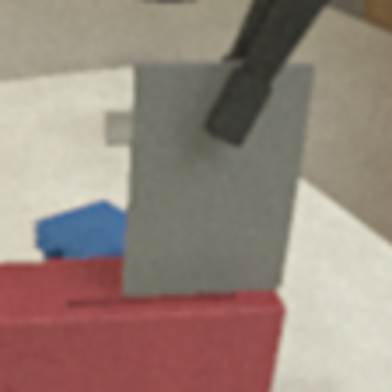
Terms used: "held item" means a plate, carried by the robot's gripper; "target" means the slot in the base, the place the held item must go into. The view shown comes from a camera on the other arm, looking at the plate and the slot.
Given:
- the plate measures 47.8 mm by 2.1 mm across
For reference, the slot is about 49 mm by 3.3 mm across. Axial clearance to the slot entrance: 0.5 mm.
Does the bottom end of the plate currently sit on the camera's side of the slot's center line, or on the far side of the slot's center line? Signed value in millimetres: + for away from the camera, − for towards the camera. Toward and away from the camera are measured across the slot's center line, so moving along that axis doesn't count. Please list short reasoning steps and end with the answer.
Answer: Leading end at (203, 291), slot at (152, 300)
Gap along the axis ≈ 0.5 mm
Pushed straight in, it lands at (203, 292)
Its miss has a component of 12.5 px away from the camera
Scale that way ≈ 1.88 px/mm
Offset = 12.5 / 1.88 = 6.6 mm
Answer: 6.6
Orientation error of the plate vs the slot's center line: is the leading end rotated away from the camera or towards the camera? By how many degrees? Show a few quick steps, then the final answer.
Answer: If it were straight, the plate would be seen about 58° from end-on
It's seen about 58° from end-on
Its rear end leans 58 - 58 = 0°
Answer: 0°
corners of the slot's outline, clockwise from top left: (66, 300), (233, 293), (236, 299), (67, 307)
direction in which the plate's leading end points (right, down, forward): [-0.01, 0.85, 0.52]
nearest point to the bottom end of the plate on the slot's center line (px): (153, 298)
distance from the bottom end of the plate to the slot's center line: 15.7 mm
